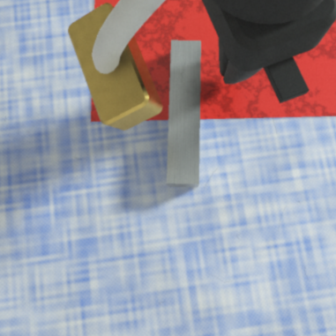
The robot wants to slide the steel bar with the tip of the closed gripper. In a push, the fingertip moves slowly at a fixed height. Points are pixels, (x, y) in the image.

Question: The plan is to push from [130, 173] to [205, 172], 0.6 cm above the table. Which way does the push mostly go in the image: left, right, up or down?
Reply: right

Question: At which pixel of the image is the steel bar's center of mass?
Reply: [184, 113]

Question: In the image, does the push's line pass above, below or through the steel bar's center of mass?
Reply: Below it

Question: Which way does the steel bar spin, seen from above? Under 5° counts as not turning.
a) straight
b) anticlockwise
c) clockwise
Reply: b
